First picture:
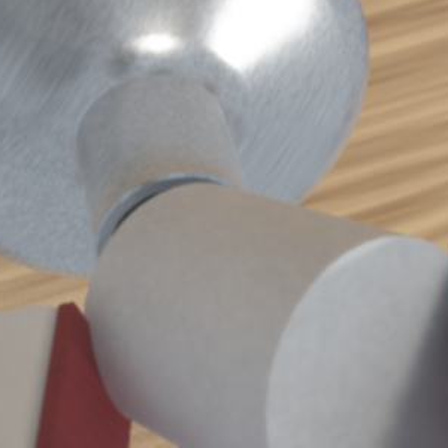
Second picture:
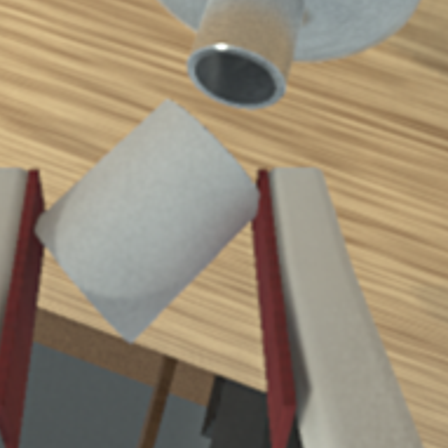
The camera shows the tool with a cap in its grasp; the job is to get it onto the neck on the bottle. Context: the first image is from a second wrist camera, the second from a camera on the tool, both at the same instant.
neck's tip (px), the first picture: [177, 242]
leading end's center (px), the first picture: [189, 304]
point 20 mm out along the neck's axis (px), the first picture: [209, 374]
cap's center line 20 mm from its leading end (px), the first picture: [308, 352]
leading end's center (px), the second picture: [214, 152]
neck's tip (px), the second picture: [234, 79]
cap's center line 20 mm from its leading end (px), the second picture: [128, 235]
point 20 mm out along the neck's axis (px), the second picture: [206, 176]
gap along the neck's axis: 13 mm
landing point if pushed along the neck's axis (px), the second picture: [232, 90]
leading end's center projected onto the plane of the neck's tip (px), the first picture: [169, 220]
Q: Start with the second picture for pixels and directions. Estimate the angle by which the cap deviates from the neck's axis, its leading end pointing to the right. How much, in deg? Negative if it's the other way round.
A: 29
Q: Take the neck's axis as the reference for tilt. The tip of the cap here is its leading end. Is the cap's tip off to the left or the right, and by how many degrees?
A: The right, 29°
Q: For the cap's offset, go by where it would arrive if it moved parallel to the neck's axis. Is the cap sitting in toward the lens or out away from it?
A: out
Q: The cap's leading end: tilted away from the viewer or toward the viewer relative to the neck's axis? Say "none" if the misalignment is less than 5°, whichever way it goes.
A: toward
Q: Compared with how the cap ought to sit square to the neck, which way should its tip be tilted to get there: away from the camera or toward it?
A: Away from the camera
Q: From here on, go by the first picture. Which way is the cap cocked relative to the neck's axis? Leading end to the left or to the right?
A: left
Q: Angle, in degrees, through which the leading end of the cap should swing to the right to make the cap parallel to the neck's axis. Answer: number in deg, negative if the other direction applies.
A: 28
